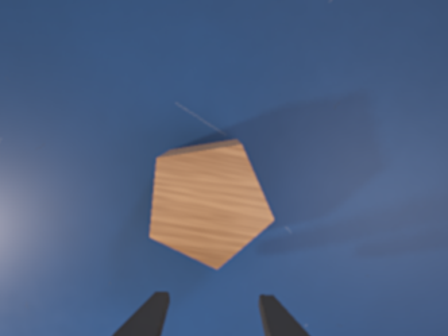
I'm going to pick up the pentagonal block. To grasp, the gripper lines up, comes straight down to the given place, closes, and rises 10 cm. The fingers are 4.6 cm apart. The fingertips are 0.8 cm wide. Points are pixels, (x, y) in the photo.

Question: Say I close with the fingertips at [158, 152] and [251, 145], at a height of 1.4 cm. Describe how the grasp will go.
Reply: It's held firmly, and lifts cleanly.
